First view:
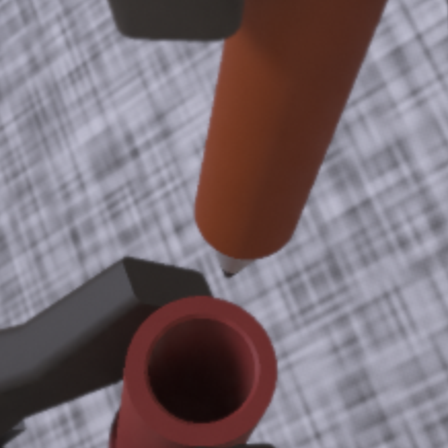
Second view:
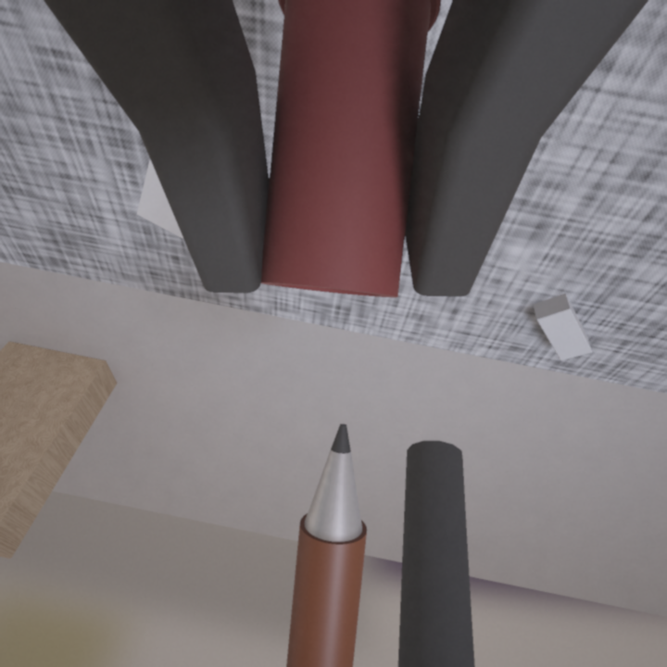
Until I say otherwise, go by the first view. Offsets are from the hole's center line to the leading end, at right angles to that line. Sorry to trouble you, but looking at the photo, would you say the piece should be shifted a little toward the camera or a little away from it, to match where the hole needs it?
toward
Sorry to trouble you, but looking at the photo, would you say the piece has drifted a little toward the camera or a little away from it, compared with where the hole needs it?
away
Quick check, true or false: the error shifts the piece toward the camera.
False
